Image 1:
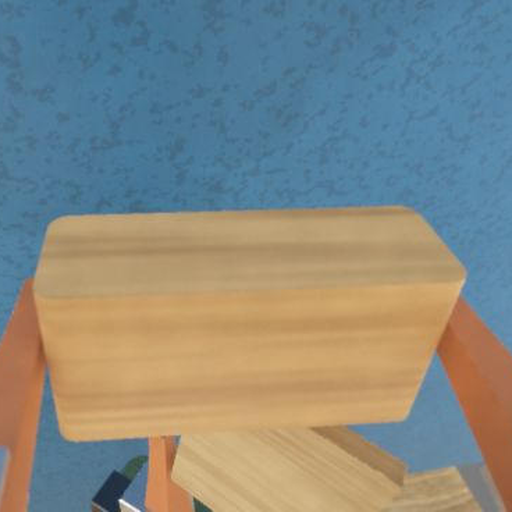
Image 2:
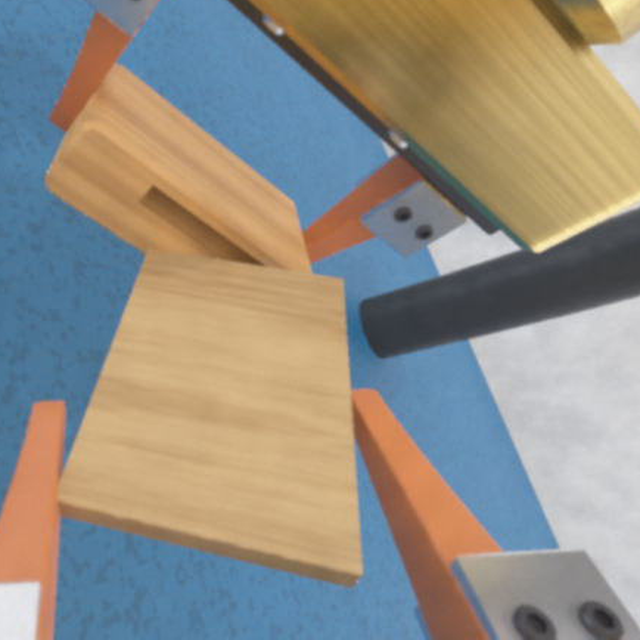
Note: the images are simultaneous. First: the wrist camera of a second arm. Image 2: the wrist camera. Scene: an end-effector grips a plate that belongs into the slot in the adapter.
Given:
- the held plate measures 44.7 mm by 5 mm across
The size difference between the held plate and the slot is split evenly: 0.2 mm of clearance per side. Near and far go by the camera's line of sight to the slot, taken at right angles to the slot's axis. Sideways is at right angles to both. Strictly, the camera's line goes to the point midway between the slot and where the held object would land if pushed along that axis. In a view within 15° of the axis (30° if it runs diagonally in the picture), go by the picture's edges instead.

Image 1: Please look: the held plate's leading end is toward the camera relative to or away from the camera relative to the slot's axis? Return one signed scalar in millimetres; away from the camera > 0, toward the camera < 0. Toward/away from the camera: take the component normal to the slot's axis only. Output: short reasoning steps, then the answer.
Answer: Image 1: leading end at (298, 409), slot at (271, 401)
Image 2: leading end at (241, 271), slot at (221, 247)
Let g be the gap along the axis, d the offset away from image 1's camera, and s the offset to the right in image 1
s ≈ 5.5 mm
In image 1 it looks 0.0 mm out along the axis: 0.58 g - 0.81 d + 0.03 s = 0.0
In image 2 it looks 5.7 mm out along the axis: 0.59 g + 0.76 d + 0.28 s = 5.7
Solving: g = 3.5 mm, d = 2.7 mm
Final answer: 2.7
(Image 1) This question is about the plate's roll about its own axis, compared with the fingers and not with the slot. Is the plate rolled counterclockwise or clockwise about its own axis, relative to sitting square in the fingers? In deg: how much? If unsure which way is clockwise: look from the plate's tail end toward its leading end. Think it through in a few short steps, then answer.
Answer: Across its leading end, its midline runs from (207, 351) to (405, 476)
Square in the fingers, that would run from (206, 352) to (406, 475)
So it's rolled about 1° counterclockwise
Final answer: 1° counterclockwise
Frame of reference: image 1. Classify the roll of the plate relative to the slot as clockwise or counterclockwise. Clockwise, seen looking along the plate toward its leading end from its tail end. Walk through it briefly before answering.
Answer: Across its leading end, its midline runs from (207, 351) to (405, 476)
Matched to the slot, that would run from (193, 409) to (398, 408)
So it's rolled about 36° counterclockwise
Final answer: Counterclockwise
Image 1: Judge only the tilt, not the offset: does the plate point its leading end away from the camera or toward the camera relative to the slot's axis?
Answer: Toward
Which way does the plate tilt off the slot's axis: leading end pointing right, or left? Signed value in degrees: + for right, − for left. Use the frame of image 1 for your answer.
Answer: 8
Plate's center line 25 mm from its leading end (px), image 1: (270, 461)
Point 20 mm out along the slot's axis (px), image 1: (262, 456)
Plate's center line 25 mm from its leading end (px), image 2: (228, 350)
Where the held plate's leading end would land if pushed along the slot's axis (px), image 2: (240, 261)
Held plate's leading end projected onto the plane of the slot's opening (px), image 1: (301, 398)
